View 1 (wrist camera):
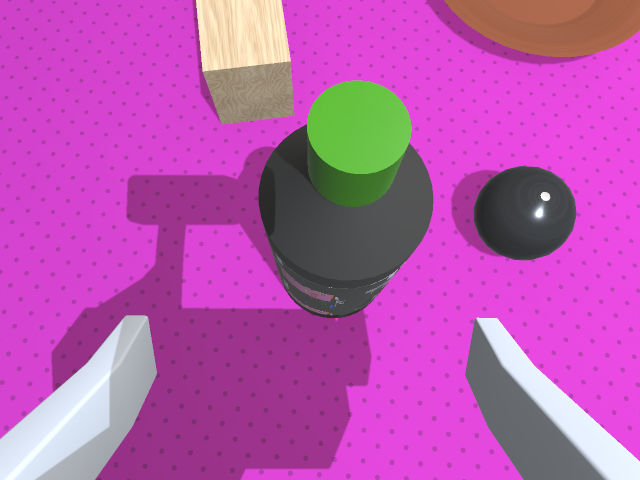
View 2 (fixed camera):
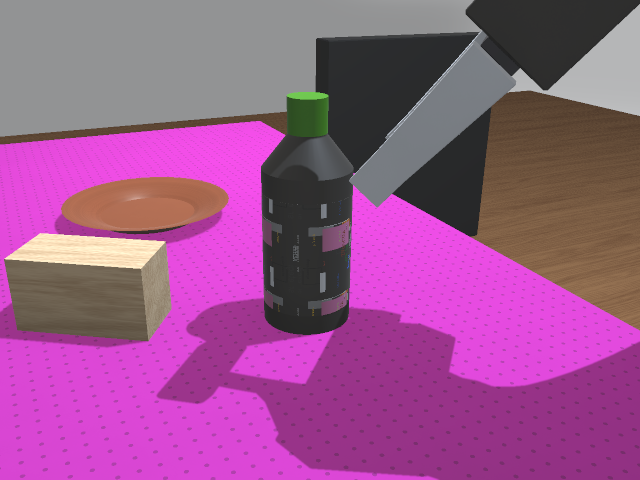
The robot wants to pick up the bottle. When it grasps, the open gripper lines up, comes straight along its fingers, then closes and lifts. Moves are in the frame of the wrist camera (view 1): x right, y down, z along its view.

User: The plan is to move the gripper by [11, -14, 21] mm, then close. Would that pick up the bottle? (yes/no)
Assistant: no

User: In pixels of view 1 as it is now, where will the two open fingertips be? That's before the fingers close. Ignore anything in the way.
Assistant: [202, 295] and [480, 297]
